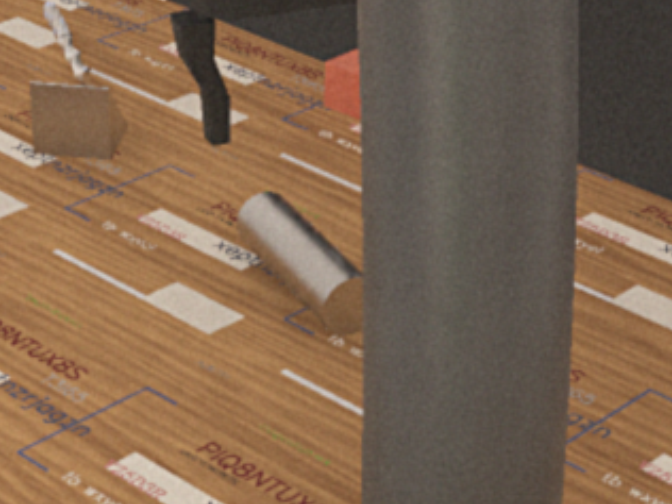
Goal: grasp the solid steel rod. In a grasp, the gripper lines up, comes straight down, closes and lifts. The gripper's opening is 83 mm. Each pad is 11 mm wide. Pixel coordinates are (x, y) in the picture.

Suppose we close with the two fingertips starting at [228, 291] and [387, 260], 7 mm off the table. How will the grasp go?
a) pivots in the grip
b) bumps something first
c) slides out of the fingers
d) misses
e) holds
e
